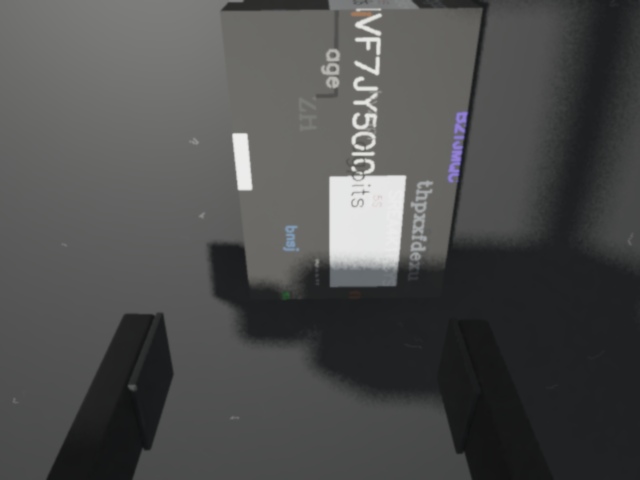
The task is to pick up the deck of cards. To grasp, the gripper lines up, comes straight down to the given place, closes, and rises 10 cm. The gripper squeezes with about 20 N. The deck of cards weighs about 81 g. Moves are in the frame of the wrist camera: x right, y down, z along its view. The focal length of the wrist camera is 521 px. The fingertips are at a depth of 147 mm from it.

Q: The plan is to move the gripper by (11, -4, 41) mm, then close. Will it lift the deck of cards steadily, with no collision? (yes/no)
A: no

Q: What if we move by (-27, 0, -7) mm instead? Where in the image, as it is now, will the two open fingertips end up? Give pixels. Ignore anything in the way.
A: (58, 349) and (347, 354)

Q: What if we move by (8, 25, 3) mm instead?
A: (199, 428) and (467, 432)

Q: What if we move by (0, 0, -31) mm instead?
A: (128, 372) and (475, 377)
